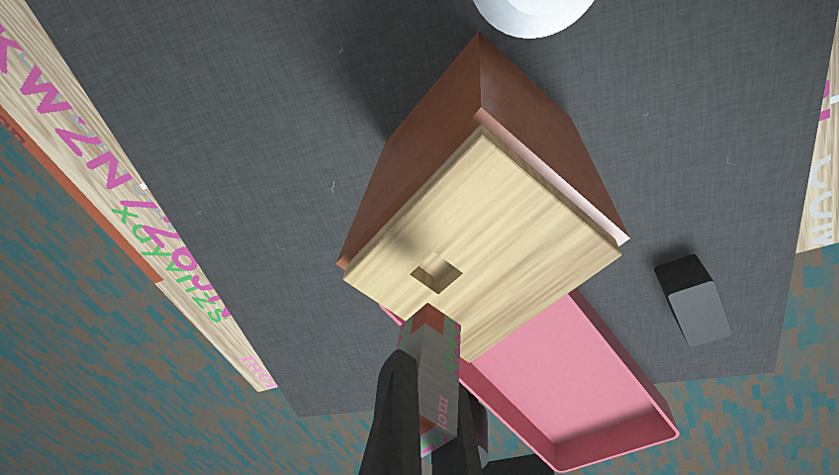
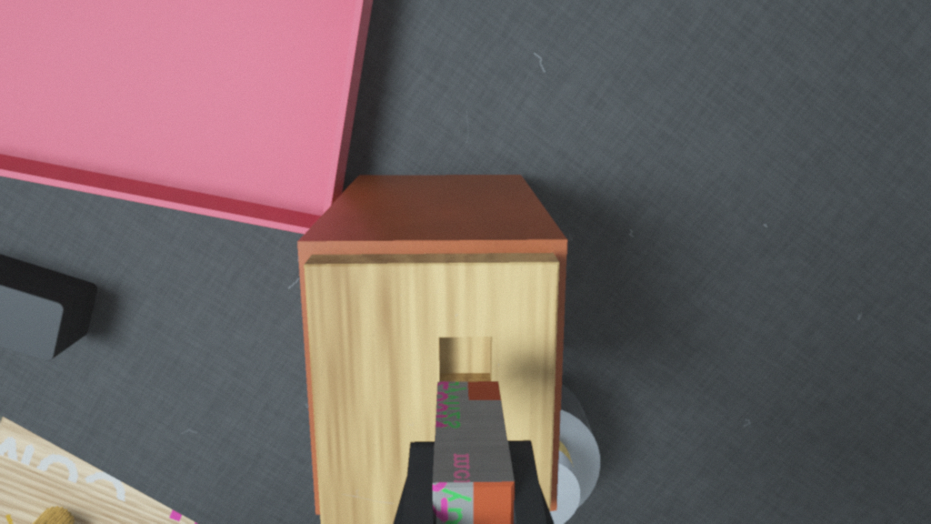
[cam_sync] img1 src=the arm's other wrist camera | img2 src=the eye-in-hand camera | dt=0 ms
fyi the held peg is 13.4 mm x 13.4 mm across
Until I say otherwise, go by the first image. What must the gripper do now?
It's lined up and straight, so push it straight in.

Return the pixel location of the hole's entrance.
(436, 273)

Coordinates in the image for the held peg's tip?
(430, 324)

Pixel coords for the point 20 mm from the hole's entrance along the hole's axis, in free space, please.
(431, 312)

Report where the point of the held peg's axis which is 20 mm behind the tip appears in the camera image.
(424, 375)

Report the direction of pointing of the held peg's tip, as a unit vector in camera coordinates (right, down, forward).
[0.10, -0.56, 0.83]

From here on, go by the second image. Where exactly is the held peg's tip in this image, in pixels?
(467, 408)

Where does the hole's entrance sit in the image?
(465, 361)

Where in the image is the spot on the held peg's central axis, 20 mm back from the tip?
(470, 457)

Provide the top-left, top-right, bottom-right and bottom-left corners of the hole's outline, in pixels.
(438, 337), (492, 336), (491, 385), (439, 386)

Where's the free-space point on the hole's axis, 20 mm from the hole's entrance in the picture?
(467, 397)

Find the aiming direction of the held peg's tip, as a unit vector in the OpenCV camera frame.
[-0.02, -0.25, 0.97]

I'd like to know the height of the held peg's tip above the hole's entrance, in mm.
25

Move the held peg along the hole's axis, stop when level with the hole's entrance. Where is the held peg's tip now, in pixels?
(465, 361)

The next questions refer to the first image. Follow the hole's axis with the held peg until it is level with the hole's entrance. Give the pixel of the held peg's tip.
(436, 273)

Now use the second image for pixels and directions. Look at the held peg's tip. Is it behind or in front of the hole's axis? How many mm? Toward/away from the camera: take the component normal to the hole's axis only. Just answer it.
0 mm
